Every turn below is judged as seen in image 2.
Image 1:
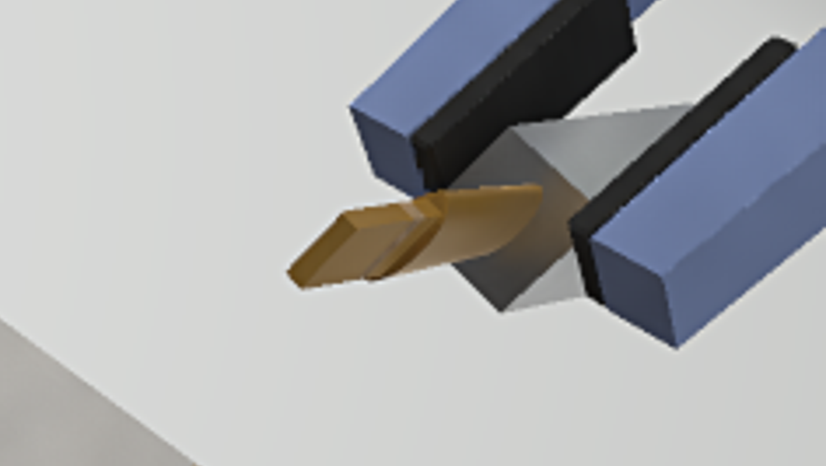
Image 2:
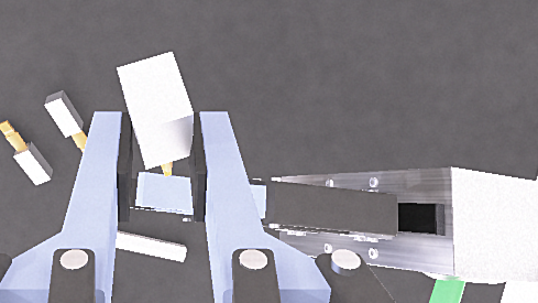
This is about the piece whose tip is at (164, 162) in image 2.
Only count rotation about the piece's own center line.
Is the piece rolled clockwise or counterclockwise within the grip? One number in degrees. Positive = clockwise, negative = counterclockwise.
-17
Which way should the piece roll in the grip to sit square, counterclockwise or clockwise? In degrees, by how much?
clockwise, 17°
